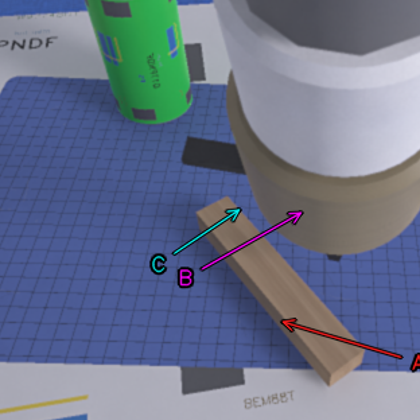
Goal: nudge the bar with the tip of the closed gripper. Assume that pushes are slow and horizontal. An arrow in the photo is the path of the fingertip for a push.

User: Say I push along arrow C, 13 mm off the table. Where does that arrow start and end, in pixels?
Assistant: From (174, 253) to (238, 210)

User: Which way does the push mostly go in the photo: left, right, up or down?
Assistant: right

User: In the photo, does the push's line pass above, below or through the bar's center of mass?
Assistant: Above it

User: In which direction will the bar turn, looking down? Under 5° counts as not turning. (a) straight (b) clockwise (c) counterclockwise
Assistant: b
